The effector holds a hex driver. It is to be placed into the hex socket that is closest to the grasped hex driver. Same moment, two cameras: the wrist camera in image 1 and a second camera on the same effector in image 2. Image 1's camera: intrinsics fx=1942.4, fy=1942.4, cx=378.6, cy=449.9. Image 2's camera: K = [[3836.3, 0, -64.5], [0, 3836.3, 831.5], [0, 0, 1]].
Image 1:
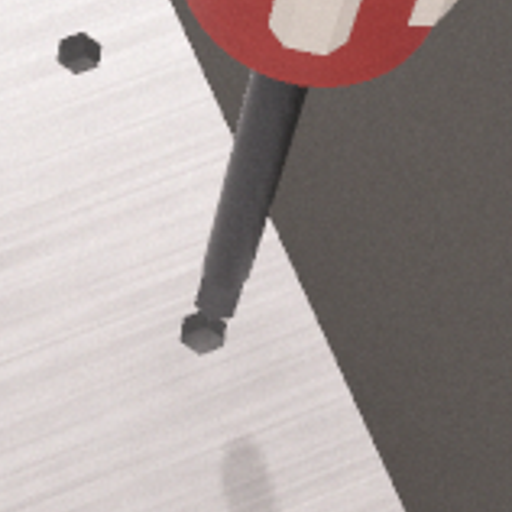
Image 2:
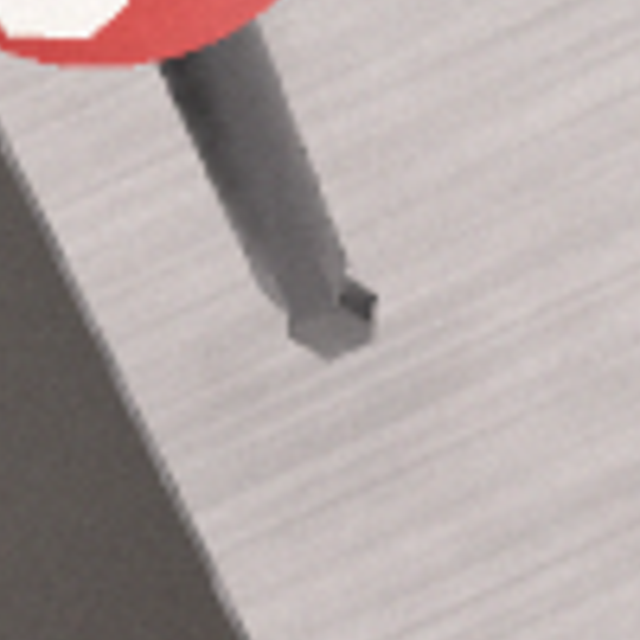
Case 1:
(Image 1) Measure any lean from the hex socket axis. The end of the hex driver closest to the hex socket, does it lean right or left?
It leans left.
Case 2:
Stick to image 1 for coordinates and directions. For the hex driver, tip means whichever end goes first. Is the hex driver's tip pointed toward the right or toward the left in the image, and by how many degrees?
Toward the left, 6°
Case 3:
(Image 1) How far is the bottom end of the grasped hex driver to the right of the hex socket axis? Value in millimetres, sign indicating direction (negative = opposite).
2
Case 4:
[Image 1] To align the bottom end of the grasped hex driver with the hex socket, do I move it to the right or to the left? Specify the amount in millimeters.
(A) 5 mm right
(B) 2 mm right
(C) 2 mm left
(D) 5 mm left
C
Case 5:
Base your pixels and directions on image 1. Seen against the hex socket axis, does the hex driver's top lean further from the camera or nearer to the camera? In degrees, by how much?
3° further
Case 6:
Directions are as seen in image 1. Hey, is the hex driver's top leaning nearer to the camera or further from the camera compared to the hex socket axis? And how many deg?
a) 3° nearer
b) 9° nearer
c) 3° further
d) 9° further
c
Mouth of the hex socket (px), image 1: [203, 332]
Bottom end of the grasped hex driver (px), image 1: [216, 302]
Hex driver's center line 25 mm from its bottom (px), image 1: [243, 207]
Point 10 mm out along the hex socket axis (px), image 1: [203, 302]
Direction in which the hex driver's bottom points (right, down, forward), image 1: [-0.19, 0.32, 0.93]
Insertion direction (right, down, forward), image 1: [-0.09, 0.28, 0.96]
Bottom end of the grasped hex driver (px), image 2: [305, 279]
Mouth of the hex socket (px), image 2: [331, 315]
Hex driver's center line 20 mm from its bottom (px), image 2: [262, 176]
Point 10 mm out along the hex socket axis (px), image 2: [330, 261]
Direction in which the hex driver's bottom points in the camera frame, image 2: [0.21, 0.14, 0.97]
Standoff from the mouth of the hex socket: 9 mm
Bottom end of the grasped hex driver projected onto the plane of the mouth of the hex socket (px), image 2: [307, 325]
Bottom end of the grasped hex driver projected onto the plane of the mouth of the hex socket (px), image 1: [216, 327]
